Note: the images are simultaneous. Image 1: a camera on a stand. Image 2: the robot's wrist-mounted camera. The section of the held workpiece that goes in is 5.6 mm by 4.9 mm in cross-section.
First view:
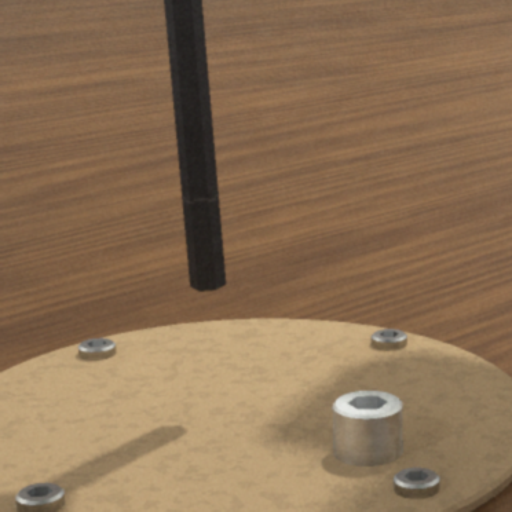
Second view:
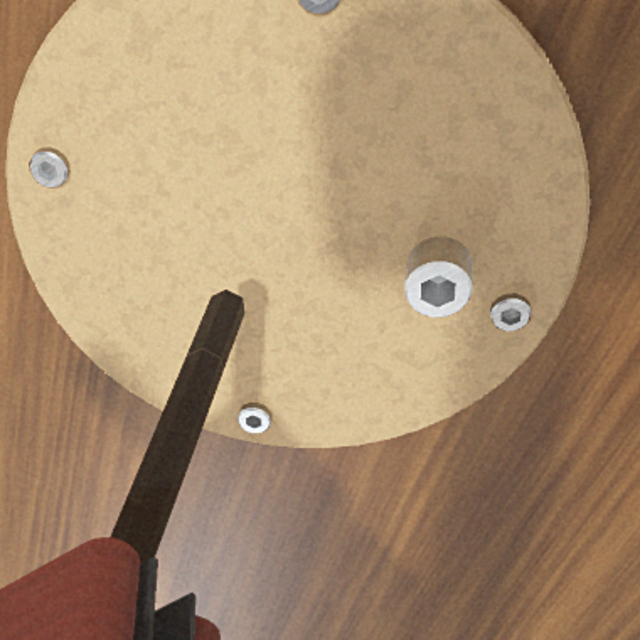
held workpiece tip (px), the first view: (208, 287)
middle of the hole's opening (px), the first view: (367, 402)
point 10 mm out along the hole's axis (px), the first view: (366, 337)
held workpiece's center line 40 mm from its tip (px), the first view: (185, 31)
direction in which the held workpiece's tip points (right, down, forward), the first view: [0.05, 0.97, 0.22]
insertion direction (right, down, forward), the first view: [0.00, 0.97, 0.23]
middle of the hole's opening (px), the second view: (438, 291)
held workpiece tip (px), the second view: (228, 303)
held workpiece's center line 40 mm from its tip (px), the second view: (152, 496)
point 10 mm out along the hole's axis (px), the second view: (436, 329)
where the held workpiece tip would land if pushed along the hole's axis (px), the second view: (242, 259)
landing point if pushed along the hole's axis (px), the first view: (211, 361)

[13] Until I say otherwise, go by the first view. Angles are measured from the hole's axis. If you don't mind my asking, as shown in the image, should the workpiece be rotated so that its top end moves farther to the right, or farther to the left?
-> Its top end should move 3° farther to the right.

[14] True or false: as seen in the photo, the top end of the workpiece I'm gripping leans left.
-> True

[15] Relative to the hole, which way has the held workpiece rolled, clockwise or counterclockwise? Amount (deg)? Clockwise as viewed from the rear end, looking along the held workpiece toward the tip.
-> 0°

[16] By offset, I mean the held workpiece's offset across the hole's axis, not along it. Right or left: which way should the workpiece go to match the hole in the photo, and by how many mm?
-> Right, 23.5 mm

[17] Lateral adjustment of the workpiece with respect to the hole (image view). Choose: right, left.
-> Right

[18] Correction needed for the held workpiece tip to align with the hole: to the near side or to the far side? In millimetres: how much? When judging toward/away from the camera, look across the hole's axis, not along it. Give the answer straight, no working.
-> near side, 20.0 mm

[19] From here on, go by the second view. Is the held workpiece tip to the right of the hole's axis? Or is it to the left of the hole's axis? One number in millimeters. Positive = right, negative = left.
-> -30.8
